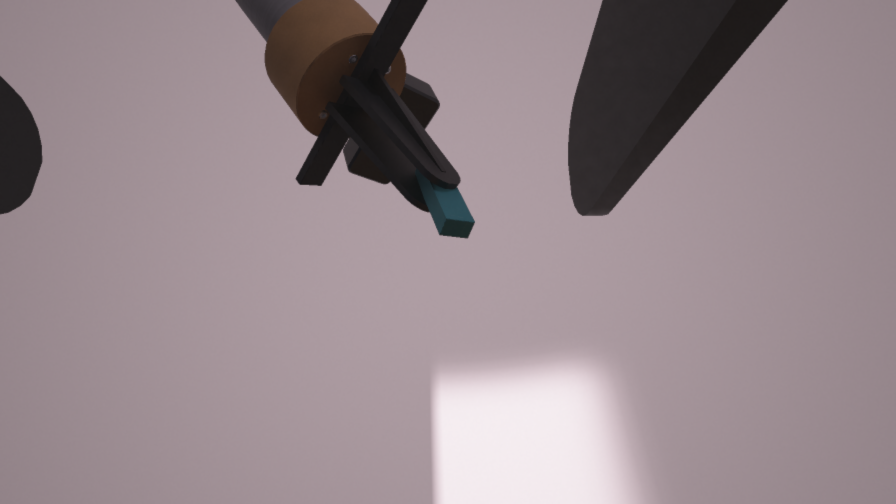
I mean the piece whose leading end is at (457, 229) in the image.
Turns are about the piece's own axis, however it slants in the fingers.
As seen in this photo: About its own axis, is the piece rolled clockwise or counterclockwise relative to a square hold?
Counterclockwise
